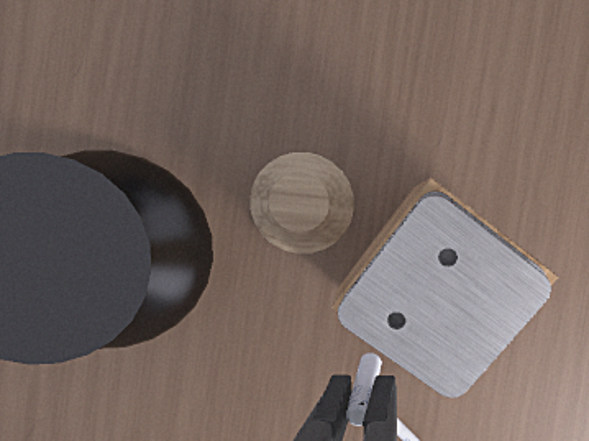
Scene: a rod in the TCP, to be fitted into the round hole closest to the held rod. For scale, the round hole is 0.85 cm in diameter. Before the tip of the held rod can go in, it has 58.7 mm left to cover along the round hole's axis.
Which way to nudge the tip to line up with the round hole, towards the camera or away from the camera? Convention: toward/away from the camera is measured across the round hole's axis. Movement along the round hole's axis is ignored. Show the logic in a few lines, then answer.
Tip at [371, 361], round hole at [396, 320]
Gap along the axis ≈ 58.7 mm
Pushed straight in, it lands at [389, 302]
Its miss has a component of 15.6 px towards the camera
Scale that way ≈ 2.06 px/mm
Offset = 15.6 / 2.06 = 7.6 mm
Answer: away
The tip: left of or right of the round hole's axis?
left
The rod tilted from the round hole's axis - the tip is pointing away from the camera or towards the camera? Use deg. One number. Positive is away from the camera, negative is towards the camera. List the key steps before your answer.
If it were straight, the rod would be seen about 27° from end-on
It's seen about 29° from end-on
Its rear end leans 29 - 27 = 2° away from the camera, so its tip points towards the camera
Answer: -2
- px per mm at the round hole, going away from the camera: 2.0
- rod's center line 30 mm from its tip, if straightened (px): [357, 406]
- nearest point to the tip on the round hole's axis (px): [380, 383]
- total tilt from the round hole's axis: 2 degrees
